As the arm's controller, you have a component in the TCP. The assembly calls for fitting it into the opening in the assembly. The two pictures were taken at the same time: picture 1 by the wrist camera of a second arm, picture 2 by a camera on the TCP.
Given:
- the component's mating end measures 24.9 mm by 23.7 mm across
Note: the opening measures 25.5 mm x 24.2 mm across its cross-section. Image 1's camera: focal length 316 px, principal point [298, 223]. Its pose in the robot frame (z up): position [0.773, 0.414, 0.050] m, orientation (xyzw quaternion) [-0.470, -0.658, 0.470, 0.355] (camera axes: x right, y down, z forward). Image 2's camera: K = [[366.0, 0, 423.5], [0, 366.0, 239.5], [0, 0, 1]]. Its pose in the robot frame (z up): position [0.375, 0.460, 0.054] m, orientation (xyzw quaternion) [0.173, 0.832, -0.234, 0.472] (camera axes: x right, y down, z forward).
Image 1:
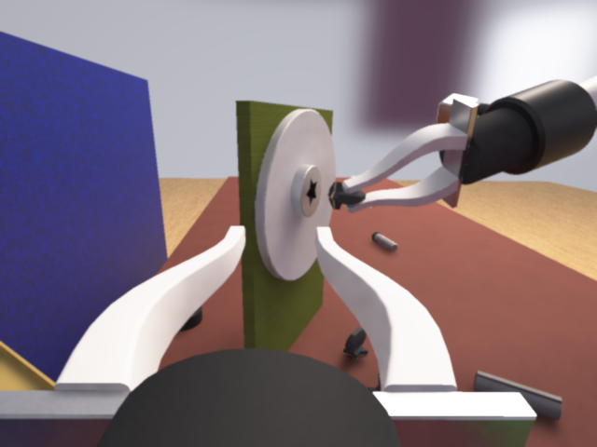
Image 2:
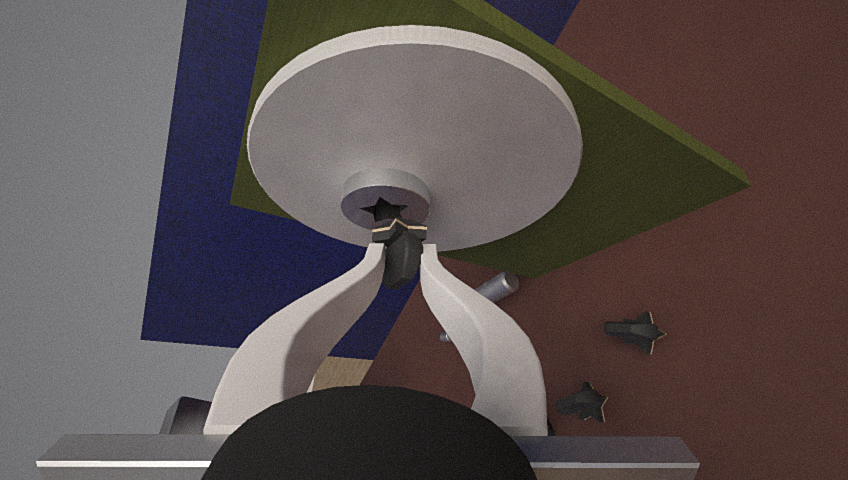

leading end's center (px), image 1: [329, 193]
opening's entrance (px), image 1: [312, 191]
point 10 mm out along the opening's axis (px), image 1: [322, 193]
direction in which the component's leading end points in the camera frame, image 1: [-0.90, -0.15, 0.40]
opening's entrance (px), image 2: [385, 211]
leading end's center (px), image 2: [401, 221]
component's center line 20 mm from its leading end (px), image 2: [399, 260]
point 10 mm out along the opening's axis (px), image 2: [384, 228]
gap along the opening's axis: 11.8 mm
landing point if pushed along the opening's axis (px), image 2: [401, 200]
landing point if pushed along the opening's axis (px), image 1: [317, 192]

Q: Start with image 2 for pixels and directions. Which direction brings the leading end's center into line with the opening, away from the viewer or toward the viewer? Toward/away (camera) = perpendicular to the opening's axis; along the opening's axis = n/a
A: away

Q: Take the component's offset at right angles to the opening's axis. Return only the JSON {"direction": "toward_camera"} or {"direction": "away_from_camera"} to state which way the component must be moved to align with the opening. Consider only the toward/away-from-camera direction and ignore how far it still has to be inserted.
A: {"direction": "away_from_camera"}

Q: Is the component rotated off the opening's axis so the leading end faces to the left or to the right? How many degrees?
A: 0 degrees

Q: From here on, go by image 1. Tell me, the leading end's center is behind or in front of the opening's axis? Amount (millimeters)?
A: behind, 13.0 mm
